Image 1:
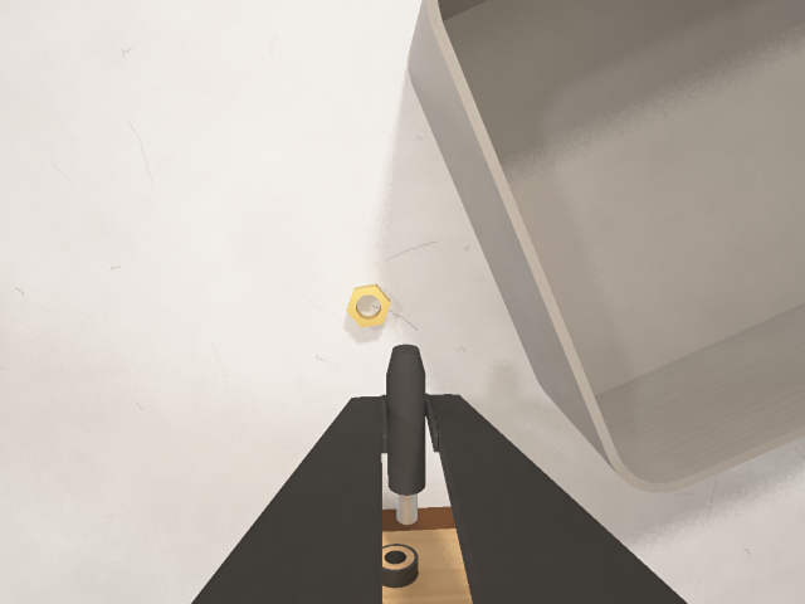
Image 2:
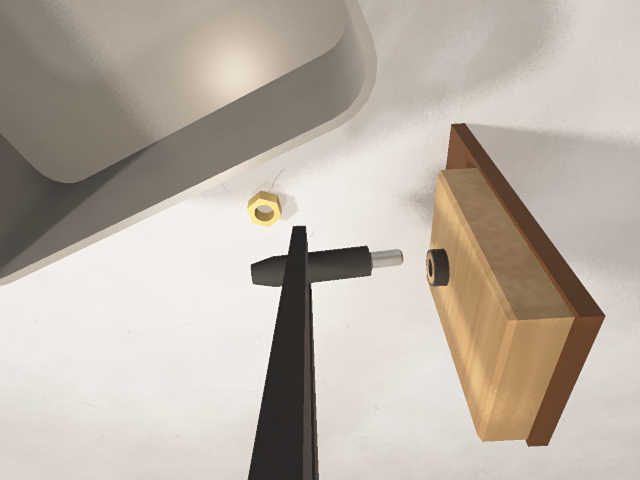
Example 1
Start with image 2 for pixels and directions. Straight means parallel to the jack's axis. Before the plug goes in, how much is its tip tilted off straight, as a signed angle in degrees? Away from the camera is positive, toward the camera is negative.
+4°
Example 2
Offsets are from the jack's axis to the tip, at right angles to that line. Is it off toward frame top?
Yes
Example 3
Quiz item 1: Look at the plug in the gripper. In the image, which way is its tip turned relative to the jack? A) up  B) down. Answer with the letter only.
A
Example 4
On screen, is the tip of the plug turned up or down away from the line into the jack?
up
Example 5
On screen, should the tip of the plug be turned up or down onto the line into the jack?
down
